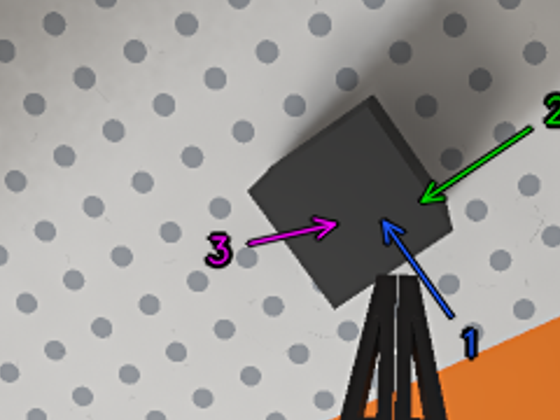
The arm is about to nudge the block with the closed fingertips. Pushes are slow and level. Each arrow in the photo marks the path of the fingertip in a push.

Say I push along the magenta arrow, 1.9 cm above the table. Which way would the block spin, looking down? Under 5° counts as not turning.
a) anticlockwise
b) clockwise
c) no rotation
a
